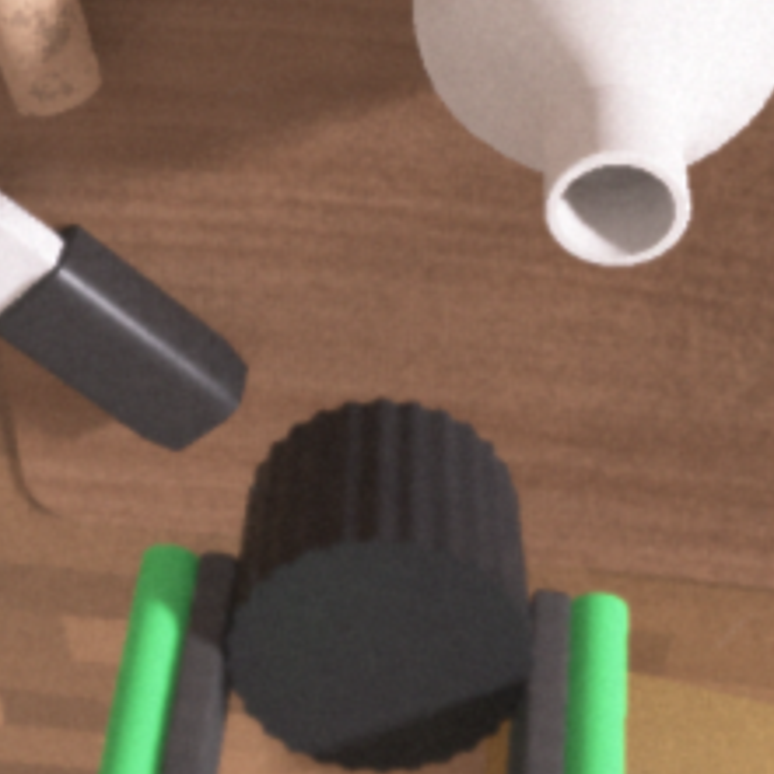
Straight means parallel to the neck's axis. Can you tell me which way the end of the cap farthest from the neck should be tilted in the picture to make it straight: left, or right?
Left

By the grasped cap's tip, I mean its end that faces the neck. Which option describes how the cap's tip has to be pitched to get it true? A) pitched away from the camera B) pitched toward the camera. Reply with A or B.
B

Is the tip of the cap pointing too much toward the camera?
No

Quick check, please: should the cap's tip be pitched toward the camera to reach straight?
Yes

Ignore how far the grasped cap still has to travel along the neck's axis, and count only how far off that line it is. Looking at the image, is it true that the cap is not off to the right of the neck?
Yes

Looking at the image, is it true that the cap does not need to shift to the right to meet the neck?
No

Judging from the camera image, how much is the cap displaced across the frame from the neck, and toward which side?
18 mm toward the left

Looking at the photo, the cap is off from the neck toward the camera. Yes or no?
Yes
